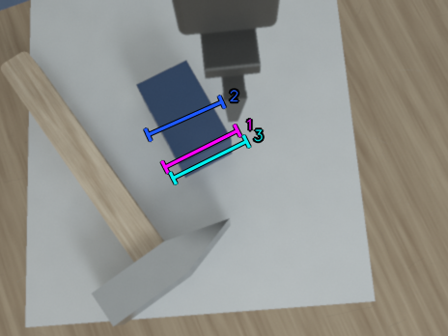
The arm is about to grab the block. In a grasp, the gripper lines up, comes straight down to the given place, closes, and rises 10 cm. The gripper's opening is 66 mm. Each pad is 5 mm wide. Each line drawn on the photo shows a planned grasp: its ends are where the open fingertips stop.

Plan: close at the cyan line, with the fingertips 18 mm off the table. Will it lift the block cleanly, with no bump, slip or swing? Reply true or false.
false
